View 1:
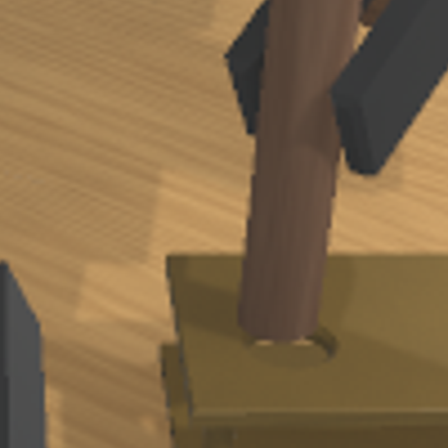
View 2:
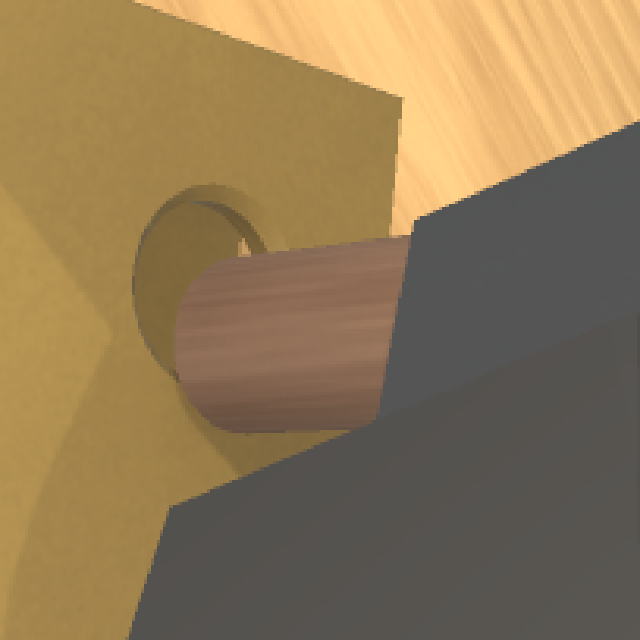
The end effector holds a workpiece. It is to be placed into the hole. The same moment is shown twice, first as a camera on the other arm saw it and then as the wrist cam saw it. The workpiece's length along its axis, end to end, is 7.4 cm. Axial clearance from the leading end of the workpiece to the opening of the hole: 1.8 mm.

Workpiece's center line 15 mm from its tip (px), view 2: (380, 333)
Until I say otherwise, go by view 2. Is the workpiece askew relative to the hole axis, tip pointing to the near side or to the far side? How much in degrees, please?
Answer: Far side, 1°
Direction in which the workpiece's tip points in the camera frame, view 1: [-0.02, 0.81, 0.58]
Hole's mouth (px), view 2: (217, 289)
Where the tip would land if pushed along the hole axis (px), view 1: (276, 329)
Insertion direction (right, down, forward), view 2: [-0.79, 0.10, 0.60]
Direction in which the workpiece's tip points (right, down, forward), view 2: [-0.79, 0.11, 0.61]
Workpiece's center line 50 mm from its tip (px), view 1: (309, 49)
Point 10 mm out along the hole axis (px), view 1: (295, 292)
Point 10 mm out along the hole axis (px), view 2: (306, 280)
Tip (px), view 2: (244, 344)
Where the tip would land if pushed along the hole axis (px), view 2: (229, 345)
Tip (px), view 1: (277, 320)
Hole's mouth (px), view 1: (289, 342)
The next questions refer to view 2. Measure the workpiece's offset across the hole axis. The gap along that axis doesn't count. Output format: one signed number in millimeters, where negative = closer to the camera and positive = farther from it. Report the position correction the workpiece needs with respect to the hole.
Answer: -0.8
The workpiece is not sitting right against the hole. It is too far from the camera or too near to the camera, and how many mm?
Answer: Too far from the camera, by 0.8 mm.
